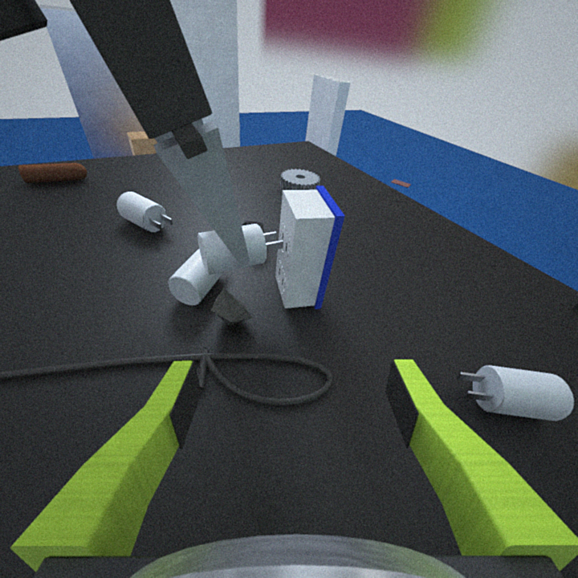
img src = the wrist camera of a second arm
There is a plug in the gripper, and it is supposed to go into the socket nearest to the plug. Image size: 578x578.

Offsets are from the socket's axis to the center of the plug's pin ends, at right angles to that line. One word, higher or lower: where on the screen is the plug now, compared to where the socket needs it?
higher
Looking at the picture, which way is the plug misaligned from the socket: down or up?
Up
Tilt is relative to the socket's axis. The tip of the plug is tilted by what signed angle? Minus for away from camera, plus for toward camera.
-10°
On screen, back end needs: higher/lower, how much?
Higher, 7°
